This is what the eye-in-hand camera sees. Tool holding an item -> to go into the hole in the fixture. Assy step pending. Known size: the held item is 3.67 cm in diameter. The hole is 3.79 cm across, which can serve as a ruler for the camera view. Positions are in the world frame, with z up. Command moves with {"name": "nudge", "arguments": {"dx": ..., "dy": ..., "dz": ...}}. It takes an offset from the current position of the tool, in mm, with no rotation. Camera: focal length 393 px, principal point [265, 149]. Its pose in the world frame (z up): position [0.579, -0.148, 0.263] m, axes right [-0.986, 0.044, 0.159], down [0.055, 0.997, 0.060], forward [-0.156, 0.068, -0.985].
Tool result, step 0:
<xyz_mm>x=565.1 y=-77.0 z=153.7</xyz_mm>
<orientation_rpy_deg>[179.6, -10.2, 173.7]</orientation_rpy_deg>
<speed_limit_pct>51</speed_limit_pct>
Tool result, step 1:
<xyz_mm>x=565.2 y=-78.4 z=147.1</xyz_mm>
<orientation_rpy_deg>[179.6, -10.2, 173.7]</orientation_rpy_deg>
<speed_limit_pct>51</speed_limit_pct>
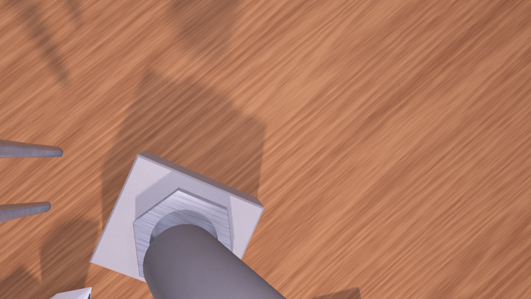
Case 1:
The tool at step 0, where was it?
x=565.1 y=-77.0 z=153.7
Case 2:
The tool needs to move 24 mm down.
{"name": "nudge", "arguments": {"dx": 0.0, "dy": 0.0, "dz": -24.0}}
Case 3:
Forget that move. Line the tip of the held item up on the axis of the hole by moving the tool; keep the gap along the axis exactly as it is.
{"name": "nudge", "arguments": {"dx": 0.7, "dy": 1.0, "dz": 0.0}}
